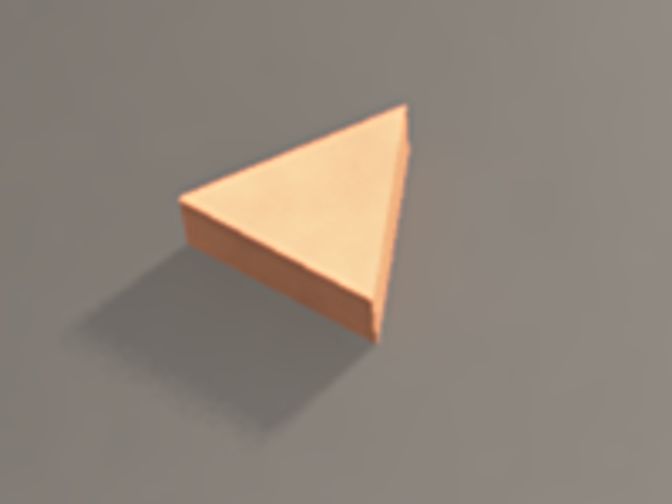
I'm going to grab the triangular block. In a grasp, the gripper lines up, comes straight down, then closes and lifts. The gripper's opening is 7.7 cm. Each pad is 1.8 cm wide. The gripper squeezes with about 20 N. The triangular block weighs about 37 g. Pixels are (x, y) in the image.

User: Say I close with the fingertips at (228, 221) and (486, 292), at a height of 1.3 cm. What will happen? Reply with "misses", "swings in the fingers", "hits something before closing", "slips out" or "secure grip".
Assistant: hits something before closing
